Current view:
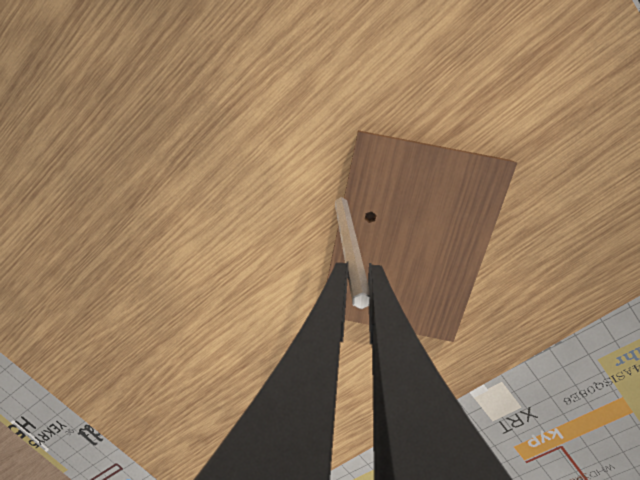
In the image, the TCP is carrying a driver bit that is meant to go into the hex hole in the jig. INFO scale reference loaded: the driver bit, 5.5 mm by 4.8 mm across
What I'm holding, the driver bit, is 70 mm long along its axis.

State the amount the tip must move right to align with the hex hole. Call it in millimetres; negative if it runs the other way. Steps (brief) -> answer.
Tip at (340, 203), hex hole at (370, 217)
Gap along the axis ≈ 13.6 mm
Pushed straight in, it lands at (342, 195)
Its miss has a component of 28.5 px left
Scale that way ≈ 2.2 px/mm
Offset = 28.5 / 2.2 = 13.0 mm
Final answer: +13.0
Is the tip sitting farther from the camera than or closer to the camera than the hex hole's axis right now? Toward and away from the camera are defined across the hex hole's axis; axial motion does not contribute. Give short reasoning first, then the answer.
Tip at (340, 203), hex hole at (370, 217)
Gap along the axis ≈ 13.6 mm
Pushed straight in, it lands at (342, 195)
Its miss has a component of 22.0 px closer to the camera
Scale that way ≈ 2.12 px/mm
Offset = 22.0 / 2.12 = 10.4 mm
Final answer: Closer
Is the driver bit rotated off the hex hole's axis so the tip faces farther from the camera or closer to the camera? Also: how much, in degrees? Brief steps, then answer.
Tip at (340, 203)
50 mm back along its center line: (354, 263)
If it were straight, that would be at (334, 245)
The difference has a component of 19.5 px farther from the camera
At about 3.01 px/mm, that's 19.5 / 3.01 = 6.5 mm
Its rear end leans asin(6.5 / 50) = 7° that way, so its tip points closer to the camera
Final answer: Closer, 7 deg
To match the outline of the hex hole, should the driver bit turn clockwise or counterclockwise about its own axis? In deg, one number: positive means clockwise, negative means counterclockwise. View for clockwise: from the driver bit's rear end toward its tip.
+8
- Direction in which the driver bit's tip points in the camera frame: [-0.03, -0.46, 0.89]
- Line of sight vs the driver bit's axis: 23 deg
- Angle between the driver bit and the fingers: 9 deg
